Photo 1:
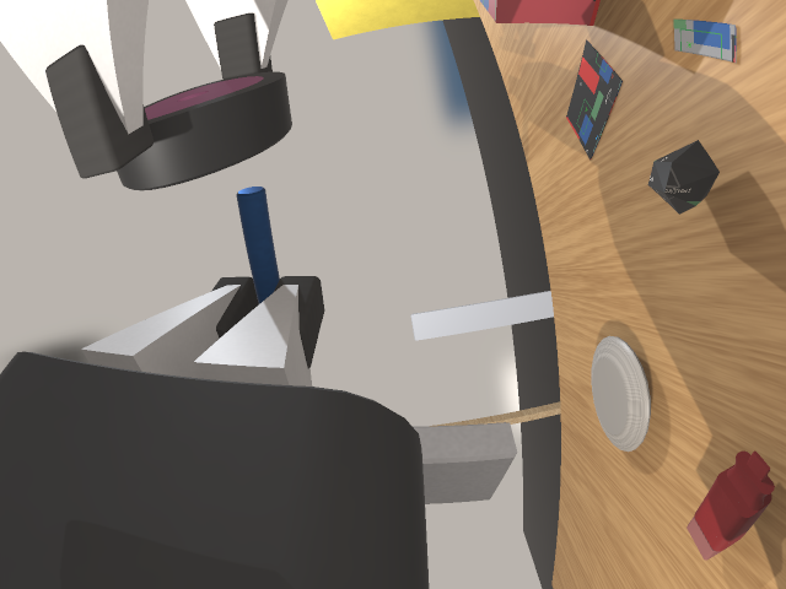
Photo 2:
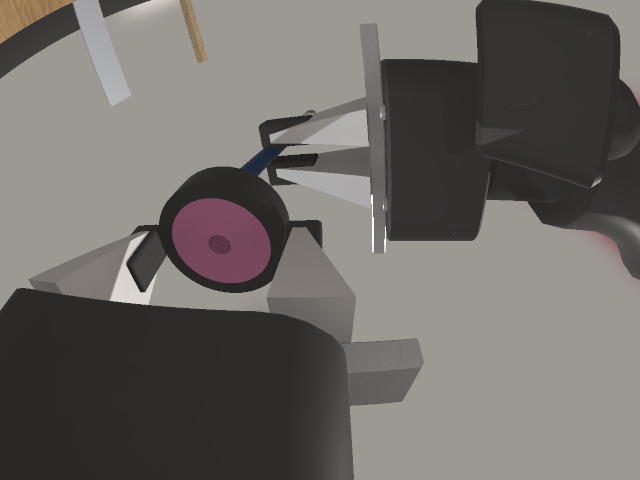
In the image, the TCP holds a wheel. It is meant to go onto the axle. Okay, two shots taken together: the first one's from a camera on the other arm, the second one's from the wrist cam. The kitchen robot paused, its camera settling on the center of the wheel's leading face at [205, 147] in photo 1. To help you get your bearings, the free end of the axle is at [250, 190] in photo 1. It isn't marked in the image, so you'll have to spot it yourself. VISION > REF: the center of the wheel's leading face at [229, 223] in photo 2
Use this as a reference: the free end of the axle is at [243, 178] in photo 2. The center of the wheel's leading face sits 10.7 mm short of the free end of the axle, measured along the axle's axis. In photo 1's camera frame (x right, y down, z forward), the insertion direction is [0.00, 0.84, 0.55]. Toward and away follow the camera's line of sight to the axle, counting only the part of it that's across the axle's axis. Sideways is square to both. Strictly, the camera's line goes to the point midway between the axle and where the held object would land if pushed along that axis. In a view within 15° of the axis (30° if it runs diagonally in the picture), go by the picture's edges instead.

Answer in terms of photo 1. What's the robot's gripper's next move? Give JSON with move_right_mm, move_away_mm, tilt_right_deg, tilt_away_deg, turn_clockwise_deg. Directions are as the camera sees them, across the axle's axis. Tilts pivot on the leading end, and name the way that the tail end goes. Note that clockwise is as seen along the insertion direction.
{"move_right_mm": 9.0, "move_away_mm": -8.6, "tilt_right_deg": 6, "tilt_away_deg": 10, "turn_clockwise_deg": 0}
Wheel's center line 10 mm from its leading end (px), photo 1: [195, 107]
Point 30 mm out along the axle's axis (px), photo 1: [237, 55]
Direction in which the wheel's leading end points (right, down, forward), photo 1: [0.02, 0.71, 0.70]
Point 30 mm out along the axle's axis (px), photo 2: [198, 223]
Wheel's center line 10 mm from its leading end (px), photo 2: [221, 239]
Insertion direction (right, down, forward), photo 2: [0.19, -0.57, 0.80]
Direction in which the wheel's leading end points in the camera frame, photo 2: [0.00, -0.58, 0.81]
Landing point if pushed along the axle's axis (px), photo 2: [242, 207]
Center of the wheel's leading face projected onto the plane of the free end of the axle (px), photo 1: [212, 189]
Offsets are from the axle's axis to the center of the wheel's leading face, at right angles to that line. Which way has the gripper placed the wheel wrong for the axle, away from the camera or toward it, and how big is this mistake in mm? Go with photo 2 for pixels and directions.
Away from the camera, 10.1 mm.
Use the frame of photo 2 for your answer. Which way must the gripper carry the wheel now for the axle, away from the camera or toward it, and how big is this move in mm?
Toward the camera, 10.1 mm.
